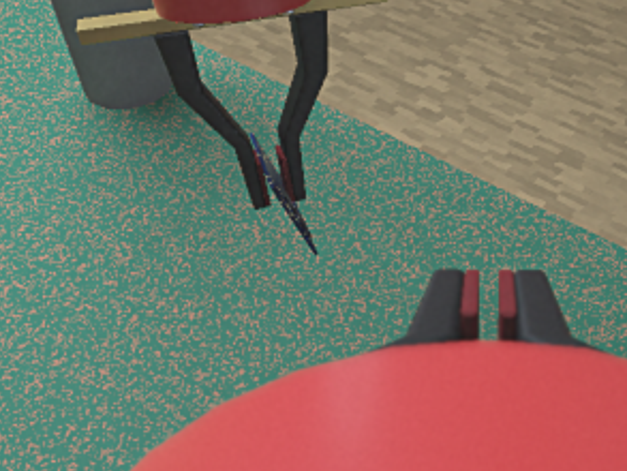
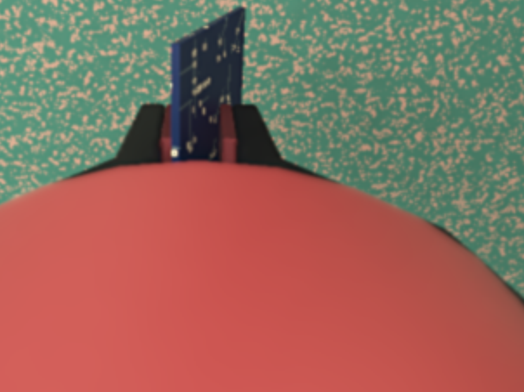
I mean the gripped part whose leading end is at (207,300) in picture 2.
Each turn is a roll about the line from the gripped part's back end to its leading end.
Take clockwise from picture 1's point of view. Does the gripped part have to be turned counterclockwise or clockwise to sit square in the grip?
clockwise
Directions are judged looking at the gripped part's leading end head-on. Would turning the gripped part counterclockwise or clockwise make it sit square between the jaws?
clockwise
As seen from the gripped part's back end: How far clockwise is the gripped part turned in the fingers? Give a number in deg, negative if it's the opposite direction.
20
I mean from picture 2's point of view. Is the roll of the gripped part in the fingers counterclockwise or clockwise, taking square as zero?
clockwise
